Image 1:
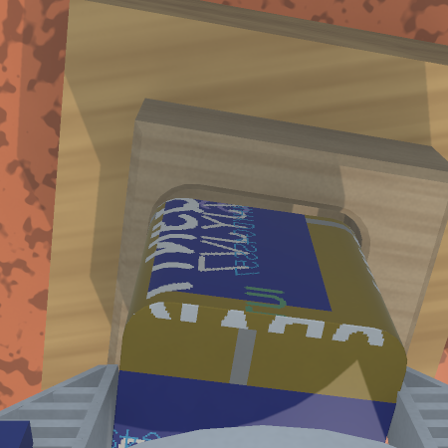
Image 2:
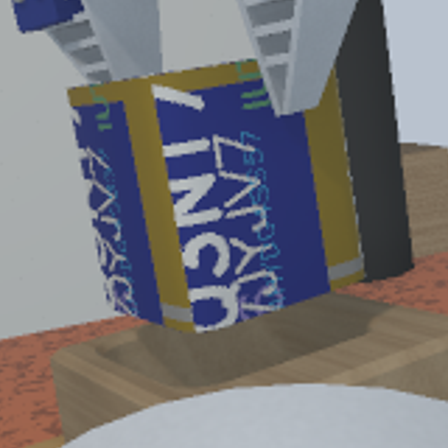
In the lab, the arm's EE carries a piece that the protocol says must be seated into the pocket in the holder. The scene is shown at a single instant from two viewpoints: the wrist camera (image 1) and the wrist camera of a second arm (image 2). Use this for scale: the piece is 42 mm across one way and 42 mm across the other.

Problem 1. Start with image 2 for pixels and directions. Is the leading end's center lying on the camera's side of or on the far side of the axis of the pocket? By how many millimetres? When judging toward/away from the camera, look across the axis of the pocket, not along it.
Far side, 3 mm

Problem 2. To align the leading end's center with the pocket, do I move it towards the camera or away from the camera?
Towards

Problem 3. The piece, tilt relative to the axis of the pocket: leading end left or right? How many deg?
Right, 1.2 degrees

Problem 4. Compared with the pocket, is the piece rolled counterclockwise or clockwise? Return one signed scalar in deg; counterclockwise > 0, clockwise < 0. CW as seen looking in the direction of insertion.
1.0

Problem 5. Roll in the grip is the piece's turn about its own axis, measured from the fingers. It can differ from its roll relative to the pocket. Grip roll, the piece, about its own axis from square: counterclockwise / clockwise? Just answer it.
Clockwise
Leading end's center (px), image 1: (243, 302)
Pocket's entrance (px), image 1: (248, 298)
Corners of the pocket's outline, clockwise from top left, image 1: (160, 185), (371, 218), (325, 396), (136, 371)
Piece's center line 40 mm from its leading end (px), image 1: (249, 413)
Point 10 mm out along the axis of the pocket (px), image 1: (250, 318)
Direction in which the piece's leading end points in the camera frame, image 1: [-0.02, -0.44, 0.90]
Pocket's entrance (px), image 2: (234, 335)
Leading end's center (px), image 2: (234, 291)
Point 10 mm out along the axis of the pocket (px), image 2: (227, 287)
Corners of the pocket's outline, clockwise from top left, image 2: (90, 346), (266, 294), (389, 323), (191, 391)
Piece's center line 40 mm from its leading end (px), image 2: (201, 96)
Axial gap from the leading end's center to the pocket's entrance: 8 mm
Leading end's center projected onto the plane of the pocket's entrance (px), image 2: (240, 330)
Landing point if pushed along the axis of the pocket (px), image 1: (241, 286)
